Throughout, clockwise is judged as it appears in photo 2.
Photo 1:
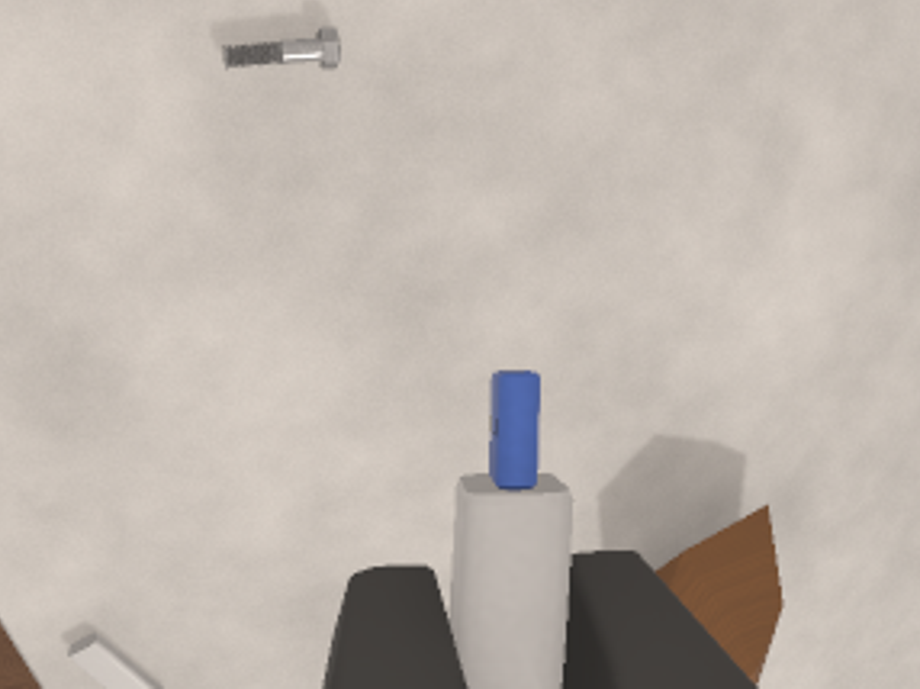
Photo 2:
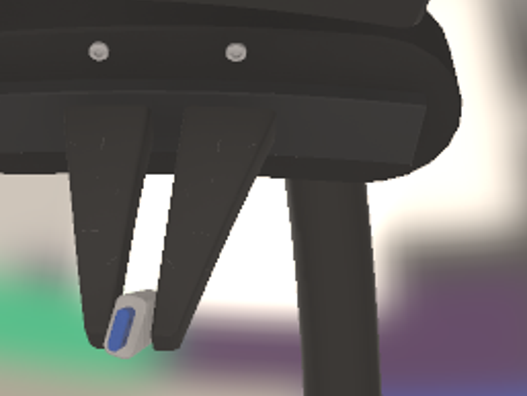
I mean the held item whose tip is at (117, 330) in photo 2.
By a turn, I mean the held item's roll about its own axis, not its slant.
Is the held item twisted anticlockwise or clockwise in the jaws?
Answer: clockwise
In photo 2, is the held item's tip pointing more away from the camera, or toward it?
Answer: toward
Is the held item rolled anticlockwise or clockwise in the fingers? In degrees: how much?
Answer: clockwise, 16°
